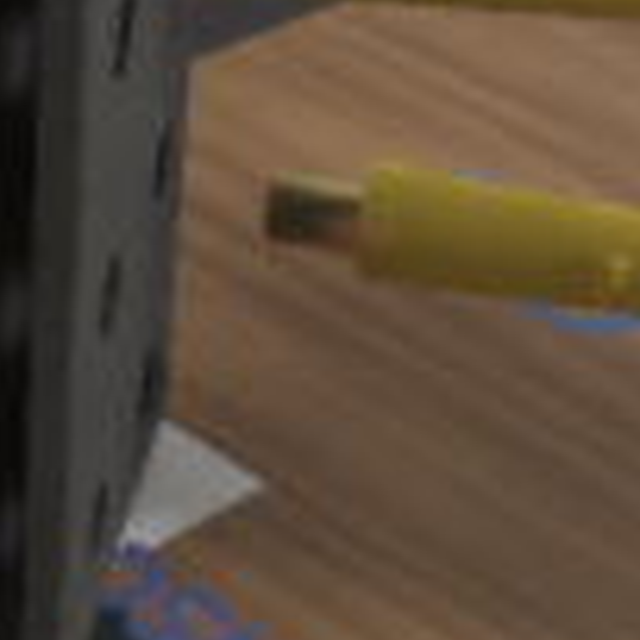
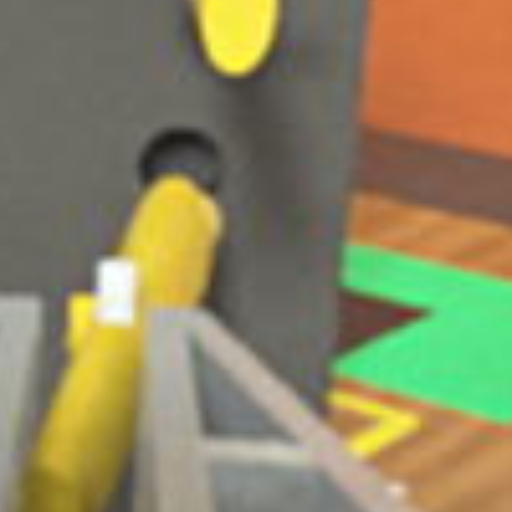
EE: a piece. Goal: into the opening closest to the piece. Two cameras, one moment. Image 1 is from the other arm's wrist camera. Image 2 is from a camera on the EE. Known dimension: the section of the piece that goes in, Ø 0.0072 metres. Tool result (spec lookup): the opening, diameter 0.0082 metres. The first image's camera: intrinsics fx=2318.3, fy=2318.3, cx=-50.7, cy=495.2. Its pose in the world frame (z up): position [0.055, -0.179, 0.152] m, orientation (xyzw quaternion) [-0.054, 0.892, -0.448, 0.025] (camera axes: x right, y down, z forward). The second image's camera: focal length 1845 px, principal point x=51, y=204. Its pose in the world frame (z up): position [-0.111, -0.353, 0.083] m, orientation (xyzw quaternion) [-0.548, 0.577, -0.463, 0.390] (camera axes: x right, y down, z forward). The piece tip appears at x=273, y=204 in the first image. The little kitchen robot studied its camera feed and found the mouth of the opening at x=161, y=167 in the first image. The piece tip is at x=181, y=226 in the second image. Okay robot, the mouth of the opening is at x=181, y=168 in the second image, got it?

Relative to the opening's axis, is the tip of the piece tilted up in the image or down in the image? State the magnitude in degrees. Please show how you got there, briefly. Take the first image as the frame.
Tip at x=273, y=204
30 mm back along its center line: x=581, y=255
If it were straight, that would be at x=584, y=245
The difference has a component of 9.5 px down in the image
At about 10.59 px/mm, that's 9.5 / 10.59 = 0.9 mm
Its rear end leans asin(0.9 / 30) = 2° that way, so its tip points up in the image
Answer: up, 2°

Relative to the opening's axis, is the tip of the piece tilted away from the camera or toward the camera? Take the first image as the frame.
away
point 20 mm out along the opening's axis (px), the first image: x=363, y=193
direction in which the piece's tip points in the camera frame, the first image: [-0.93, -0.20, 0.32]
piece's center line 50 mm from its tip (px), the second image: x=101, y=403
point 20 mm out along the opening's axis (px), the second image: x=186, y=225
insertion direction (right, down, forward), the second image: [0.04, -0.26, 0.96]
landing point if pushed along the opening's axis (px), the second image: x=178, y=193
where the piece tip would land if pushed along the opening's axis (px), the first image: x=159, y=189
